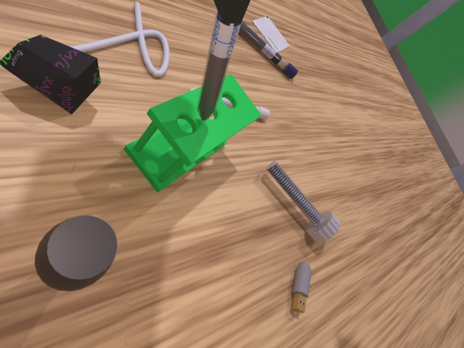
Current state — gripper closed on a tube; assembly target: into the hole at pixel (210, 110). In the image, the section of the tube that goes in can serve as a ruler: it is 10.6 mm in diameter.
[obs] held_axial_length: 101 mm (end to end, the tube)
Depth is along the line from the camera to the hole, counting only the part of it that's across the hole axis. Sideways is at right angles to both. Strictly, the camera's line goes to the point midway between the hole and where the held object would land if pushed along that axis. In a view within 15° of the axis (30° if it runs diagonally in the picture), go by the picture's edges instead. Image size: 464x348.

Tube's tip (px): (203, 119)
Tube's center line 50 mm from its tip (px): (221, 49)
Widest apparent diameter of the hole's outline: 19 px
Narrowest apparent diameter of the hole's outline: 13 px
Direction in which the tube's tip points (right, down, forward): [-0.24, 0.46, 0.85]
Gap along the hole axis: 1.9 mm
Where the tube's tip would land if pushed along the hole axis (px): (202, 121)

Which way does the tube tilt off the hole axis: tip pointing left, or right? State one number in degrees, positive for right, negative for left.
18

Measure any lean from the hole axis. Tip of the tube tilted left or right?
Right

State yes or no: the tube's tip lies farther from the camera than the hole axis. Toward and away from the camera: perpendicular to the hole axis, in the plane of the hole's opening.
No

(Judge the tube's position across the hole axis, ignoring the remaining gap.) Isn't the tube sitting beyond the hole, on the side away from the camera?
No
